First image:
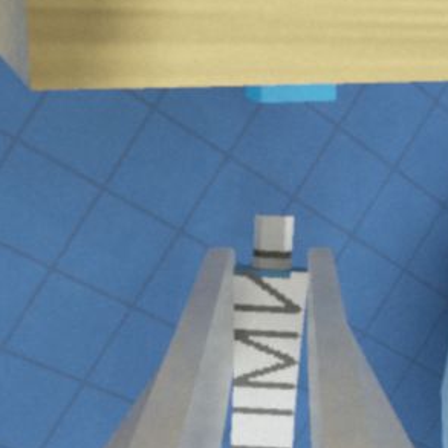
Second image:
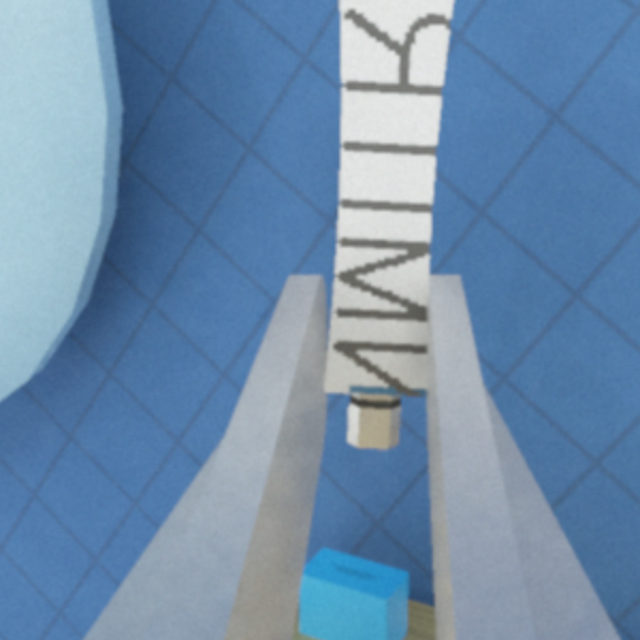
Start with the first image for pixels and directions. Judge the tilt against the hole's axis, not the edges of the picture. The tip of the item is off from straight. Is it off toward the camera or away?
away

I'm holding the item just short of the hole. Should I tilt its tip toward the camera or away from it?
Toward the camera.

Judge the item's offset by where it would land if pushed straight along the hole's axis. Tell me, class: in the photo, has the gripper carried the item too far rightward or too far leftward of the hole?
It has carried it too far leftward.

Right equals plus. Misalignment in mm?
-1.7 mm

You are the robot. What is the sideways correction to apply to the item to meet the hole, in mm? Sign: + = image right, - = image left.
+1.7 mm

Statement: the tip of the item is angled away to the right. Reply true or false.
true

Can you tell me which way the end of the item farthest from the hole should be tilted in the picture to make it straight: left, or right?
Right

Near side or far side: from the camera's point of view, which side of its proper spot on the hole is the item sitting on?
Near side
